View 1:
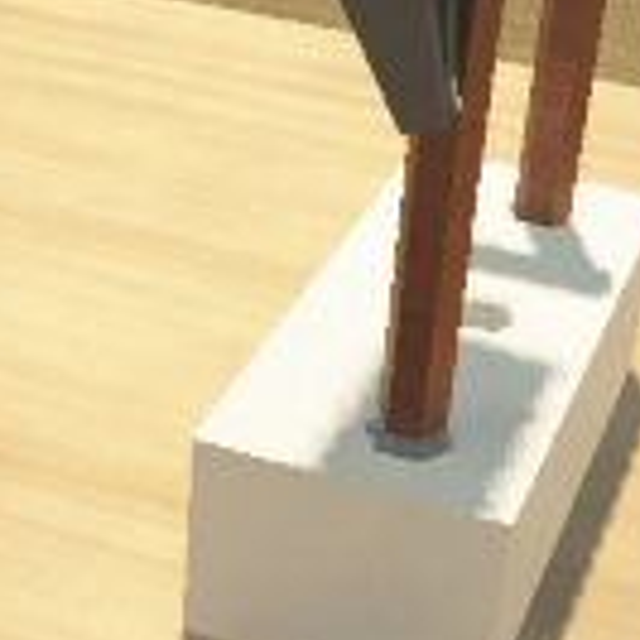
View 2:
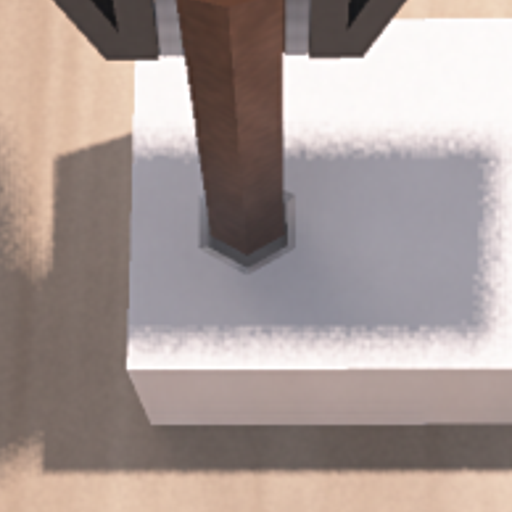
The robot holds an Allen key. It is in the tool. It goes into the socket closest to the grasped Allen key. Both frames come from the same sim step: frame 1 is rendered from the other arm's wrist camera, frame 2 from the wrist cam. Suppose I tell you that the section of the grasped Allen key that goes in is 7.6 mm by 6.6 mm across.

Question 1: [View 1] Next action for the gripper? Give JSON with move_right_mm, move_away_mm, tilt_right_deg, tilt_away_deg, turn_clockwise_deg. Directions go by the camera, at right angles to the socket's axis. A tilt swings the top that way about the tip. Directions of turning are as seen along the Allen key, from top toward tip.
{"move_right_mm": 0.0, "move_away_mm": -0.1, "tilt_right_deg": 0, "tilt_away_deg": 0, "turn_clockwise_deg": 0}
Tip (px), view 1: [411, 423]
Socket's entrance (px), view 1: [409, 435]
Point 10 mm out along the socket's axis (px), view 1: [419, 354]
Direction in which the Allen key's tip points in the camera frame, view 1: [-0.03, 0.86, 0.51]
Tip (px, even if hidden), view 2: [247, 216]
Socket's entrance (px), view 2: [247, 221]
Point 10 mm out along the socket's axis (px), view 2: [244, 184]
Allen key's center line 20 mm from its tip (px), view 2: [241, 132]
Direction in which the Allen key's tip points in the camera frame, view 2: [0.03, 0.34, 0.94]
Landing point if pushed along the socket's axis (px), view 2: [247, 222]
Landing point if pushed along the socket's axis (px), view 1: [409, 435]
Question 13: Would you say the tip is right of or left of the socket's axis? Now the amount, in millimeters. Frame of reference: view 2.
0.1 mm right
